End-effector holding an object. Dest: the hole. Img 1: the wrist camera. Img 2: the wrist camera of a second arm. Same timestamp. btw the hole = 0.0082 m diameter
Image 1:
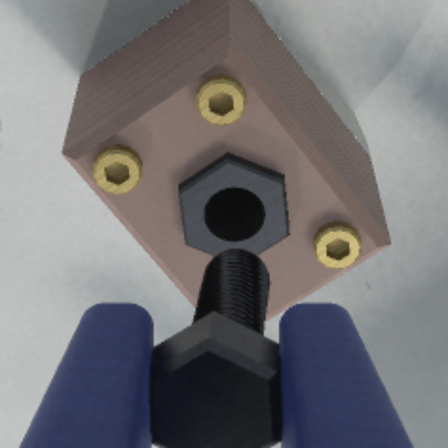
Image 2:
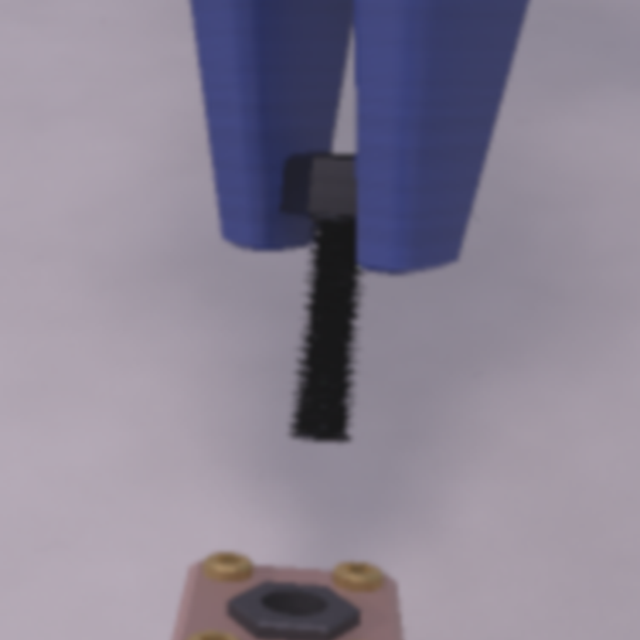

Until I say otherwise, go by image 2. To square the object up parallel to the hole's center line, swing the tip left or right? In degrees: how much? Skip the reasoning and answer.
right, 1°
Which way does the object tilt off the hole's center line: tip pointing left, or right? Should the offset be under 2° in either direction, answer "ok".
ok
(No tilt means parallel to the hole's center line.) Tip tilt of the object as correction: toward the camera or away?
As correction, the tip should be tilted 10° away from the camera.
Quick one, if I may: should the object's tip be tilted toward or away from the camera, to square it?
Away
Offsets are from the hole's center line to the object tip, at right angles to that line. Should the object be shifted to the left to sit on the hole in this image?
Yes
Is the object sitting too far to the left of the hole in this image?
No
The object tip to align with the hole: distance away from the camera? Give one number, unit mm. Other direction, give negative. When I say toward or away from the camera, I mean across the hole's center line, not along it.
-2
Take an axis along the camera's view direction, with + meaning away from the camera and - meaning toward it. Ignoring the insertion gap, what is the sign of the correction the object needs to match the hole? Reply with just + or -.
-
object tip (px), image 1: (237, 278)
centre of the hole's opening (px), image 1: (234, 214)
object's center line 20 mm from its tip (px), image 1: (223, 352)
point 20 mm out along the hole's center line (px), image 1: (236, 296)
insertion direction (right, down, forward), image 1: [0.00, -0.38, 0.93]
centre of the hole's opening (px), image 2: (294, 602)
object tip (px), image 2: (319, 439)
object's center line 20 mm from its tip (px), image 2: (336, 269)
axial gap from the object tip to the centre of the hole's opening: 20 mm
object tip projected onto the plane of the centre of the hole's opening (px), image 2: (307, 597)
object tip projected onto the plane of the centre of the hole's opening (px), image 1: (234, 197)
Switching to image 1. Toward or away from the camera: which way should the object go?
Away from the camera
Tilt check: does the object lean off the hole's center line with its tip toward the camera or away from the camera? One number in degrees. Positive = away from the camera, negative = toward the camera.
9
